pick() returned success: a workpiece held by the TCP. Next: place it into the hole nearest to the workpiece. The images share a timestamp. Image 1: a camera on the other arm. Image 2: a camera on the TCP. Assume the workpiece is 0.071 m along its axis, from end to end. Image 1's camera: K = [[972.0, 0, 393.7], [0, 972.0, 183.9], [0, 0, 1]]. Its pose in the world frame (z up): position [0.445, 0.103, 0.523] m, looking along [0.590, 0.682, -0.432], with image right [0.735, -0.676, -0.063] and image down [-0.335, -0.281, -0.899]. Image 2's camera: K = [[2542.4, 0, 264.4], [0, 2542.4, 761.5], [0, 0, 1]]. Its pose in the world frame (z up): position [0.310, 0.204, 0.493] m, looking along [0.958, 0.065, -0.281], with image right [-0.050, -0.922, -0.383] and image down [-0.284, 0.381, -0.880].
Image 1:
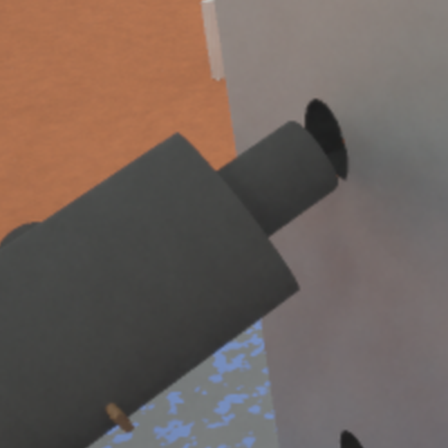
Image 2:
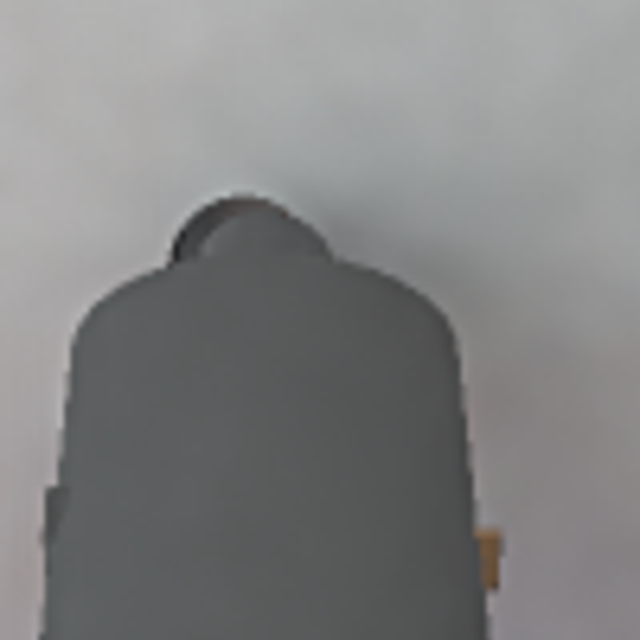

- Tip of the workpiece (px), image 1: (314, 153)
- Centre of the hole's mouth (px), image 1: (325, 143)
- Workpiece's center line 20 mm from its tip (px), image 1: (192, 239)
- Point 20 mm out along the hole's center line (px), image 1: (190, 182)
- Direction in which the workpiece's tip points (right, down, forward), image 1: [0.78, -0.57, 0.25]
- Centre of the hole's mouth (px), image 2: (244, 275)
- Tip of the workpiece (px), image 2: (264, 271)
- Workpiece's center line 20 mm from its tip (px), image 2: (264, 405)
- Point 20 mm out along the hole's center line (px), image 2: (208, 322)
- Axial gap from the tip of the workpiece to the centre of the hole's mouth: 2.8 mm
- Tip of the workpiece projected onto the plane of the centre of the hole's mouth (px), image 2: (269, 265)
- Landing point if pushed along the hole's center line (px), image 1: (333, 148)
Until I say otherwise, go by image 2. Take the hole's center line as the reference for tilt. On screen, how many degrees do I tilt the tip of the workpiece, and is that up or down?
20°, down
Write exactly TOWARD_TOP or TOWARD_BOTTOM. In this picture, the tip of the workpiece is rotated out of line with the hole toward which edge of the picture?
TOWARD_TOP
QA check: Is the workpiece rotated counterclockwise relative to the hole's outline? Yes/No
No
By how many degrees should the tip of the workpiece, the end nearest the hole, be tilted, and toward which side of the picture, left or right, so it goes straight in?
7° to the right
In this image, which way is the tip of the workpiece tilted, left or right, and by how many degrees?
Left, 7 degrees
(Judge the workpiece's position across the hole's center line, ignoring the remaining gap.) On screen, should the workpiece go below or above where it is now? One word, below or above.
below
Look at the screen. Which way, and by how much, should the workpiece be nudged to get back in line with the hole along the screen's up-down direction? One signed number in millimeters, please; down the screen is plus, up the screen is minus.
+0.9 mm
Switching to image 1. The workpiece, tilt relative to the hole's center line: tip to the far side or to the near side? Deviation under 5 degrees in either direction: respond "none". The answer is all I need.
Near side
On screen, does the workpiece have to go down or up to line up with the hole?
Up
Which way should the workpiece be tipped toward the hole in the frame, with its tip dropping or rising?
dropping
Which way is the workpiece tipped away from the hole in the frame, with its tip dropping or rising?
rising
